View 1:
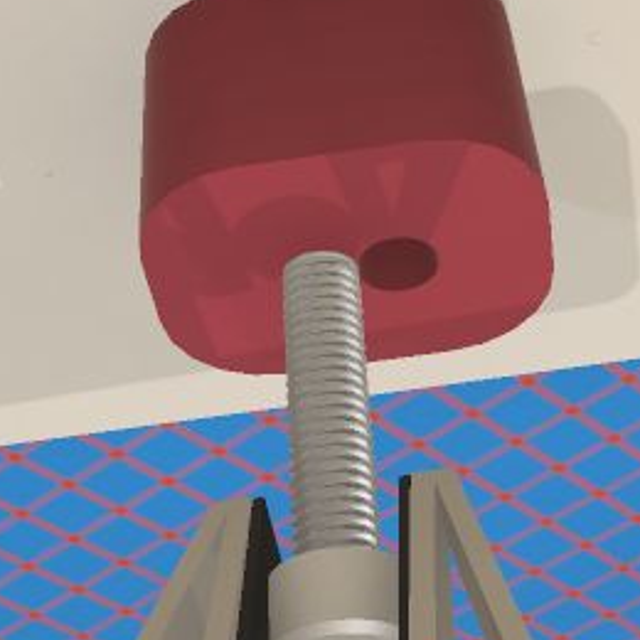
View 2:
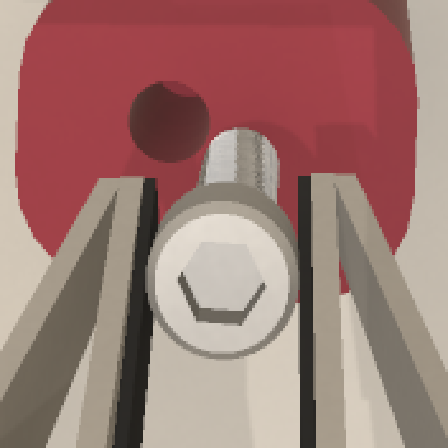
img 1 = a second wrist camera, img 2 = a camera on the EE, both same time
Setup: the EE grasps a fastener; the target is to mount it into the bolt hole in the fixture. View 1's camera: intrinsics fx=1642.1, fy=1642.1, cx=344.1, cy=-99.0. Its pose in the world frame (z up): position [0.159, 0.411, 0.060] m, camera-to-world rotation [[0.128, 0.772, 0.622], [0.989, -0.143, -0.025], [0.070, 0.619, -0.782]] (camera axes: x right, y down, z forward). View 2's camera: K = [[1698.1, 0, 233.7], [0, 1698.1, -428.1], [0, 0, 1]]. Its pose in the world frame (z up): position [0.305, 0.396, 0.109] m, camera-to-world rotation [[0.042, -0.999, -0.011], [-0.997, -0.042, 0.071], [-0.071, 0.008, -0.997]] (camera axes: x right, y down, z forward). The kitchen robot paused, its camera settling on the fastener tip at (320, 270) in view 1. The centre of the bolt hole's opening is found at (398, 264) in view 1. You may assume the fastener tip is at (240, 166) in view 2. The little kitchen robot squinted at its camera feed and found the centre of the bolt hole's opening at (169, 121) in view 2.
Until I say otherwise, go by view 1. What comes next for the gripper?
Tilt the fastener's rear end 6° toward the viewer, pivoting on its leading end. Shift the fastener 6.0 mm to the right and 2.2 mm away from the viewer. Then push it straight in.
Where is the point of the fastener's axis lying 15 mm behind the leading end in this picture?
(331, 457)
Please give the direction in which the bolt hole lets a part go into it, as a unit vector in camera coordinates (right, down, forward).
[-0.07, -0.62, 0.78]
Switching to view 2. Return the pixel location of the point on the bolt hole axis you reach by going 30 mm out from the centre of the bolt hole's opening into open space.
(114, 286)
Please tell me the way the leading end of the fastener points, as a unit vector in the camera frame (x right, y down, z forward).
[0.04, 0.10, 0.99]
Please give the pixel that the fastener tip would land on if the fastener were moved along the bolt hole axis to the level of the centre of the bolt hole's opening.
(242, 158)
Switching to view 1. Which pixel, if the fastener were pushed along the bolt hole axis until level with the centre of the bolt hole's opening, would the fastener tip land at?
(319, 254)
